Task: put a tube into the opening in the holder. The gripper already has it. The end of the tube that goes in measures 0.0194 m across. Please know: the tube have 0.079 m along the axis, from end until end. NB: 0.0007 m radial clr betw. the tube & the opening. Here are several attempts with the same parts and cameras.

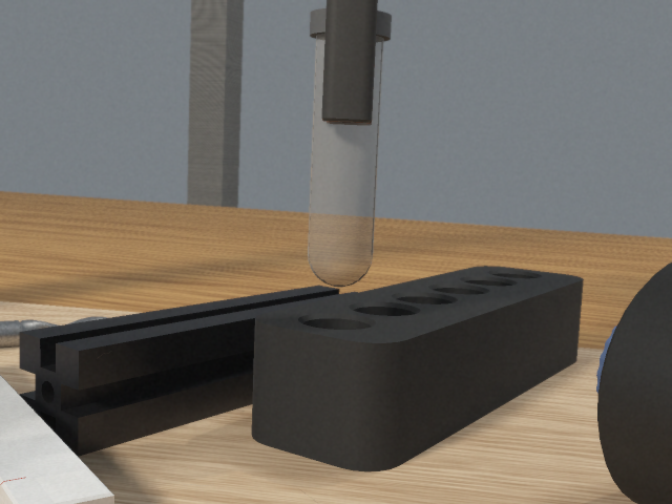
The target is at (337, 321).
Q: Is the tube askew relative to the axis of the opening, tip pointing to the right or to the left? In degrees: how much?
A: 0°
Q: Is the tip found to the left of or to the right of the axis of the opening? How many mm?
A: 0.0 mm
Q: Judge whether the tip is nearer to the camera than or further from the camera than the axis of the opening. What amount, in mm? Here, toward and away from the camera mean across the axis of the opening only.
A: 0.0 mm
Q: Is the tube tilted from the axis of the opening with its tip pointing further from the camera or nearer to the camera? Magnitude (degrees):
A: 0°

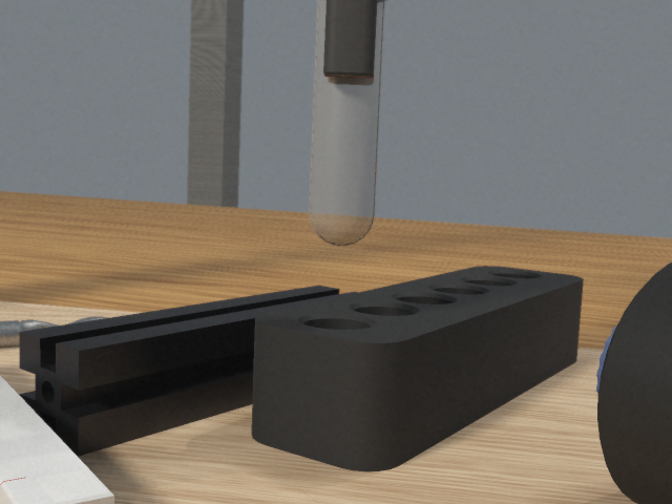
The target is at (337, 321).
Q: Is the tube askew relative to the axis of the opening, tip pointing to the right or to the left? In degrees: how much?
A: 0°
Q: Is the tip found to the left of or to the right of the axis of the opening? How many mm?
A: 0.1 mm left
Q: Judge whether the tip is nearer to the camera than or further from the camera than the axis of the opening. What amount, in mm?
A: 2.1 mm nearer
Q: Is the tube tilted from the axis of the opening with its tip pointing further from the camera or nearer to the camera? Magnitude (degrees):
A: 4° nearer

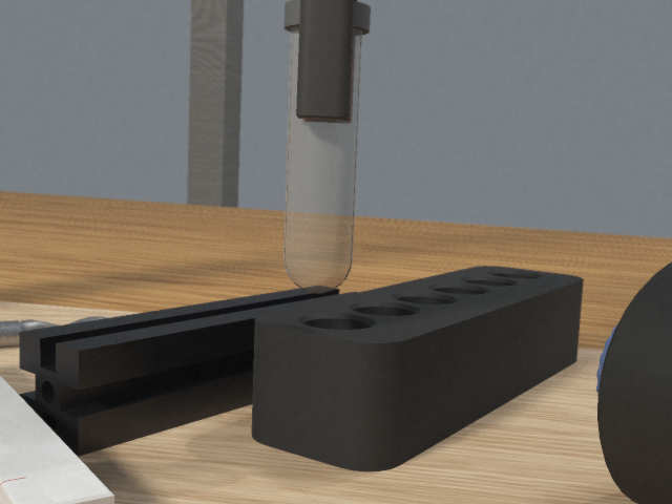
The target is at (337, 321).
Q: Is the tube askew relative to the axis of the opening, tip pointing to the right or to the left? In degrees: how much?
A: 0°
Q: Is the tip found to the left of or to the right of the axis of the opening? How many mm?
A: 6.3 mm left
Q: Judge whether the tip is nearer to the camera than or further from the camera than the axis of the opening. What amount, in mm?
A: 12.8 mm nearer
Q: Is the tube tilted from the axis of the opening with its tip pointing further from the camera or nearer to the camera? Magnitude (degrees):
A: 0°
